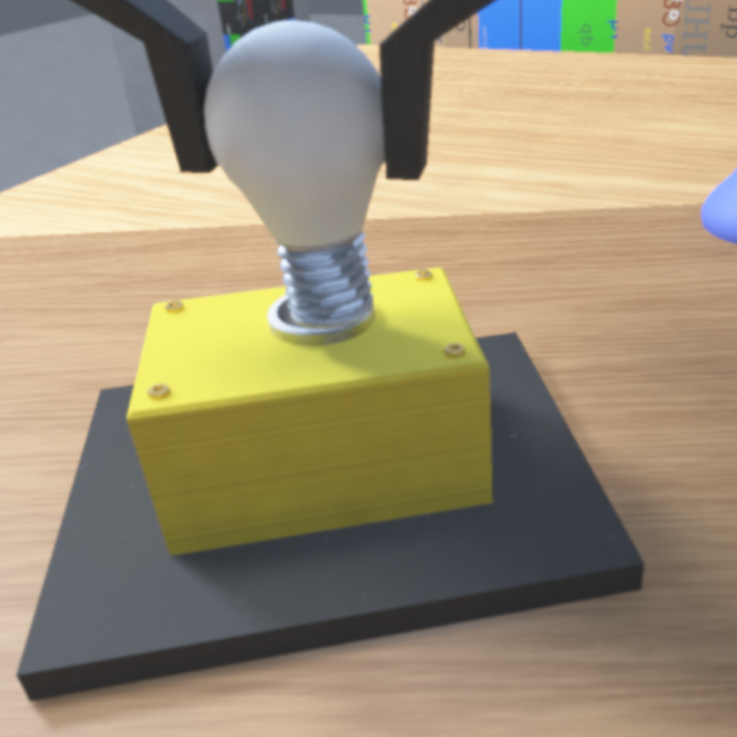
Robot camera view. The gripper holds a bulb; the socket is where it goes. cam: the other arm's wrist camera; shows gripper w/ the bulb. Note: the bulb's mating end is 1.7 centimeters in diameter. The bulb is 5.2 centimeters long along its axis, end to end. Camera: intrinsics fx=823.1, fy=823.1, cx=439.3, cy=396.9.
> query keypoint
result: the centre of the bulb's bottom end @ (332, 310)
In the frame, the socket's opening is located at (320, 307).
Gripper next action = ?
Shift the bulb 2 mm left and 8 mm farther from the camera. Then slide it straight in.
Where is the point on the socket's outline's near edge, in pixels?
(323, 328)
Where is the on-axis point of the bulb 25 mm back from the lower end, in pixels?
(311, 187)
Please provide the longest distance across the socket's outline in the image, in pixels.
90
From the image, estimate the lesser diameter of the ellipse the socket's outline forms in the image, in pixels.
40
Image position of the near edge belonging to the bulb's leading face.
(335, 328)
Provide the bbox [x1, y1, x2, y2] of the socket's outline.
[276, 287, 365, 328]
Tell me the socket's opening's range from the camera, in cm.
17.3 cm
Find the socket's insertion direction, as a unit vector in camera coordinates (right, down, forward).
[0.05, 0.83, 0.55]
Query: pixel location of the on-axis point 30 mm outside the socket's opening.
(299, 163)
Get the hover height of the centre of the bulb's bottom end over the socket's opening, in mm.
3
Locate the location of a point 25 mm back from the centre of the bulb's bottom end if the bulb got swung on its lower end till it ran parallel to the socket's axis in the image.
(315, 187)
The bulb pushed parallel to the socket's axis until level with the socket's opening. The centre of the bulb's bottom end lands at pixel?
(334, 323)
